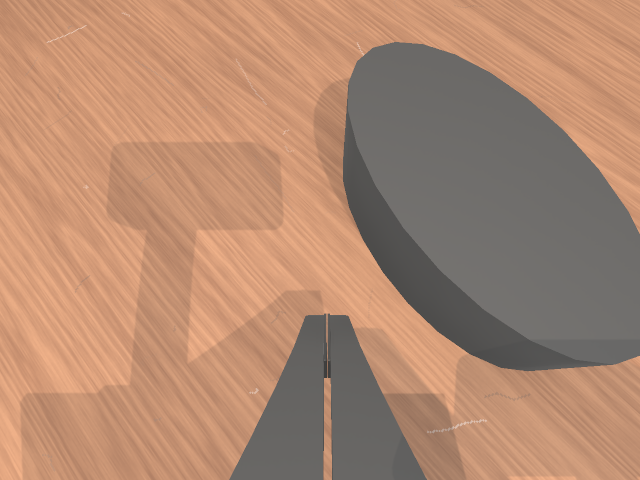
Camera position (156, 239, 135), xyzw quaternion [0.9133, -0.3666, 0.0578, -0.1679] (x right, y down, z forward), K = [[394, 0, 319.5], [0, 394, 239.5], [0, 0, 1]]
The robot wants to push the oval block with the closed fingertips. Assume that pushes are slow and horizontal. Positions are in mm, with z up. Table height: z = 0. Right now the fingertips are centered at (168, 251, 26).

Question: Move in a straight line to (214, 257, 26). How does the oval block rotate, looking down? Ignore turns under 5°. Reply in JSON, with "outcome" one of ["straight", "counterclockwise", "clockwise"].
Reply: {"outcome": "clockwise"}

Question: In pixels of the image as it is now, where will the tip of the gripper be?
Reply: (423, 202)

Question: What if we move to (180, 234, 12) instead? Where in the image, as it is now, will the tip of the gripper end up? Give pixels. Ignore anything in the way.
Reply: (397, 341)

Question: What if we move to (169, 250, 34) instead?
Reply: (336, 317)

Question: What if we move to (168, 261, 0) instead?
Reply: (308, 313)

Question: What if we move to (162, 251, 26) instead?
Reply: (311, 336)

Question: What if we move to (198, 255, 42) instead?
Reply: (401, 217)
